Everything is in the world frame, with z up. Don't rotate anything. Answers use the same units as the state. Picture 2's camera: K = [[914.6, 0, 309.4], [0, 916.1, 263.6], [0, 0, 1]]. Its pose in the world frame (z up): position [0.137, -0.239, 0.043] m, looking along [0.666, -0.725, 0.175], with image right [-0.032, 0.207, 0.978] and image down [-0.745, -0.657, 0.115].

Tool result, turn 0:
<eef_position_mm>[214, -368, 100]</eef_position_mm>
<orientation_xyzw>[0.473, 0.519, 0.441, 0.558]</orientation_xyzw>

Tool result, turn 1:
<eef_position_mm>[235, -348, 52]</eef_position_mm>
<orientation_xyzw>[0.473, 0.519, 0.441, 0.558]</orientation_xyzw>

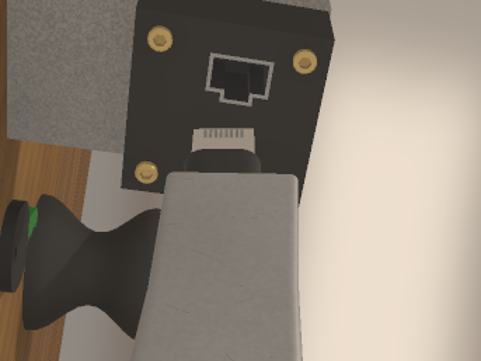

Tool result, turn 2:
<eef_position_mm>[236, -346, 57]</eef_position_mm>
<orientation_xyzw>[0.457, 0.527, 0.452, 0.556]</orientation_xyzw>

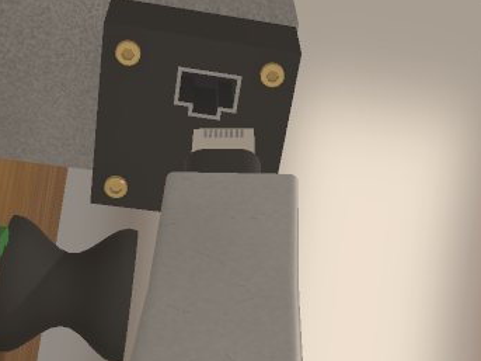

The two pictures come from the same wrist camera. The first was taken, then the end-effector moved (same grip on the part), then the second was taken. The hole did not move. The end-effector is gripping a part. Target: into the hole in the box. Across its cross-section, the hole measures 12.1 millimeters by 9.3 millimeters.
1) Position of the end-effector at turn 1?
[235, -348, 52]

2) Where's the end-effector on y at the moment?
-346 mm

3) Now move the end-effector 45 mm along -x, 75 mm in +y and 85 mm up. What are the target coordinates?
[191, -271, 142]

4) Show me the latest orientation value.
[0.457, 0.527, 0.452, 0.556]
